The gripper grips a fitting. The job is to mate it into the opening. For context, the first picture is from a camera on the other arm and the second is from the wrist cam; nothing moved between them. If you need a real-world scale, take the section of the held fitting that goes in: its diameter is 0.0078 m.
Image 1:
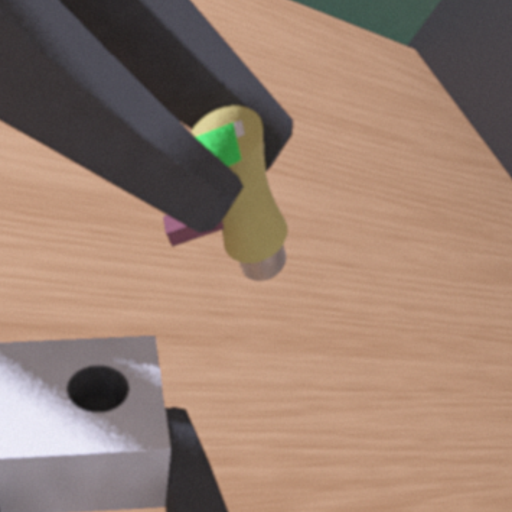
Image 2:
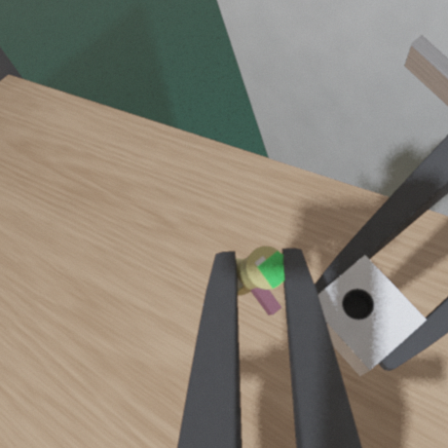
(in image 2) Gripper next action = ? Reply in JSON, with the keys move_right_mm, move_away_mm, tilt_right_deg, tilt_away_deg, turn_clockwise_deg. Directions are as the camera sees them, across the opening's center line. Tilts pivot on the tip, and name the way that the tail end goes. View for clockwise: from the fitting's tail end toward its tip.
{"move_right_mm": 37.8, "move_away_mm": 0.1, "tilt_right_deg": -24, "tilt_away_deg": 6, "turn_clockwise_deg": 0}
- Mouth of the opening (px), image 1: (98,388)
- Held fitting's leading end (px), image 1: (263,262)
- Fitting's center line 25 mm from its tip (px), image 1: (229,154)
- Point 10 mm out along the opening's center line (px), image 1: (96,341)
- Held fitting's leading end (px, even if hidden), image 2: (231,279)
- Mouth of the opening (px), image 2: (358,304)
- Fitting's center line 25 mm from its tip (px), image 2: (262,269)
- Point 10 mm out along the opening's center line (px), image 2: (364,295)
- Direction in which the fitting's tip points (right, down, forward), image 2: [-0.40, 0.04, 0.92]
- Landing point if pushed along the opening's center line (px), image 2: (231,282)
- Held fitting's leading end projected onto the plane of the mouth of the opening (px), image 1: (261,274)
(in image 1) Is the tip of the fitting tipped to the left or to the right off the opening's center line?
Right
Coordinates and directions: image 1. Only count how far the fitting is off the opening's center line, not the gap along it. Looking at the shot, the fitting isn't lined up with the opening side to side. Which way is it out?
Right
